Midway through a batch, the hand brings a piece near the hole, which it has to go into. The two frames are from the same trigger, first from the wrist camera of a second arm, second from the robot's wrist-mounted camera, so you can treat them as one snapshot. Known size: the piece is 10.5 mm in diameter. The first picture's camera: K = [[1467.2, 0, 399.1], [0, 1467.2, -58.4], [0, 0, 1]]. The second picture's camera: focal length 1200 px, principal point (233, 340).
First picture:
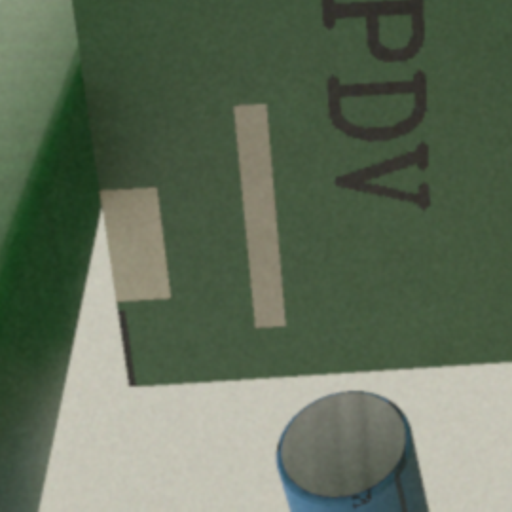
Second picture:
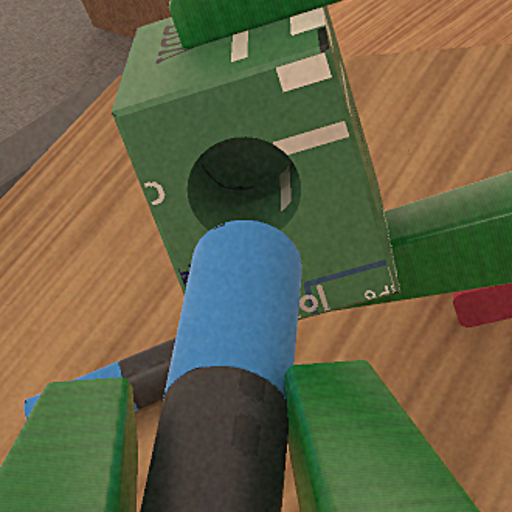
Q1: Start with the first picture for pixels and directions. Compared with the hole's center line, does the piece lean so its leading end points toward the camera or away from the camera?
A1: Toward
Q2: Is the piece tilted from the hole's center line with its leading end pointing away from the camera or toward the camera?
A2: Toward
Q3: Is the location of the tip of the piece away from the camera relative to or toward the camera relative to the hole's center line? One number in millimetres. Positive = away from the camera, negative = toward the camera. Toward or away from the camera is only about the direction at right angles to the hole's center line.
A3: -0.5
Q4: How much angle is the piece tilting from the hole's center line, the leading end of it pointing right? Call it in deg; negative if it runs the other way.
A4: -7.1
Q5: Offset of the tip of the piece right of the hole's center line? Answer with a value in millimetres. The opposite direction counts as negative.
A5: 0.1
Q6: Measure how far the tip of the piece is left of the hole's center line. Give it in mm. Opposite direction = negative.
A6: -0.1
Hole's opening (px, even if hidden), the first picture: (328, 253)
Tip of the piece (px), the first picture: (343, 442)
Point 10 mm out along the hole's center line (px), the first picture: (336, 364)
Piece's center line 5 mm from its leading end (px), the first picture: (354, 485)
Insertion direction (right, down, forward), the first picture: [-0.04, -0.90, -0.43]
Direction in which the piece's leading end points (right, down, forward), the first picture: [-0.15, -0.84, -0.53]
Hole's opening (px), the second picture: (244, 190)
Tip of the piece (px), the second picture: (247, 263)
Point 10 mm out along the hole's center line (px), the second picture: (242, 231)
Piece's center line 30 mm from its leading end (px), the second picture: (214, 493)
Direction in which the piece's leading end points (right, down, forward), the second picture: [0.09, -0.63, 0.77]
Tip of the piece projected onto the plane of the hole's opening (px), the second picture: (249, 190)
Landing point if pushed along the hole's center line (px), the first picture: (330, 257)
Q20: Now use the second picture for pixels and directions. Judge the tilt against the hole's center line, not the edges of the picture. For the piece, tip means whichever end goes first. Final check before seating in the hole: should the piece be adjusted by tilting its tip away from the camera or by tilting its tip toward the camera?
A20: It should be adjusted by tilting its tip 8.8° away from the camera.
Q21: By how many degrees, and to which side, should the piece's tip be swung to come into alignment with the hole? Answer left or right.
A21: 4.0 degrees, left
